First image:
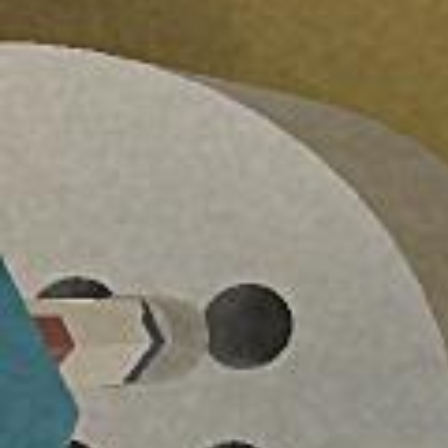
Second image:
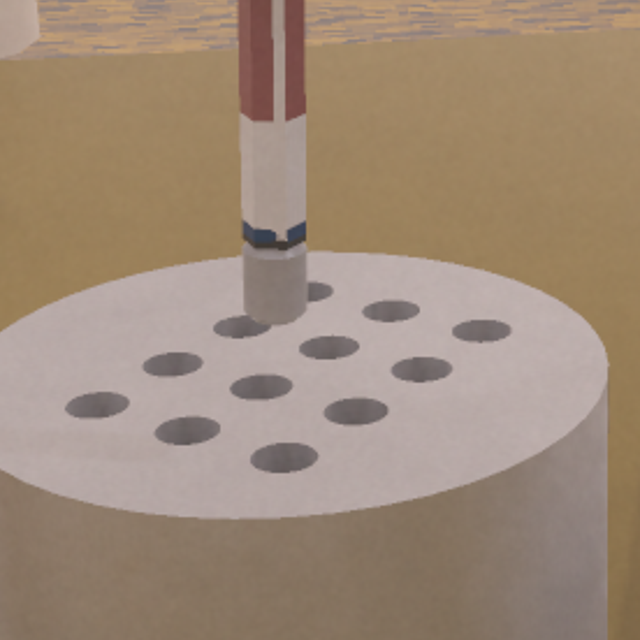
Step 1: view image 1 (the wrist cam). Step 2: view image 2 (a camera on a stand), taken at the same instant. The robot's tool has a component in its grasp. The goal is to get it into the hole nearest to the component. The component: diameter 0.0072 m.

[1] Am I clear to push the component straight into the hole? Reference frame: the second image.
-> Not yet. Swing the component's tail end 3° left, pivoting on its leading end. Then push it straight in.
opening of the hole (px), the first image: (246, 326)
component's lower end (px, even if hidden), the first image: (166, 339)
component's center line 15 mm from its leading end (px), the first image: (80, 341)
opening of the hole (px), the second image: (284, 457)
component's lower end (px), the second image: (275, 316)
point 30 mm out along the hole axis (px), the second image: (268, 215)
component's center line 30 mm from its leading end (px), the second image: (271, 61)
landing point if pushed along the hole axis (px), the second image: (284, 457)
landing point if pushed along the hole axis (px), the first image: (246, 326)
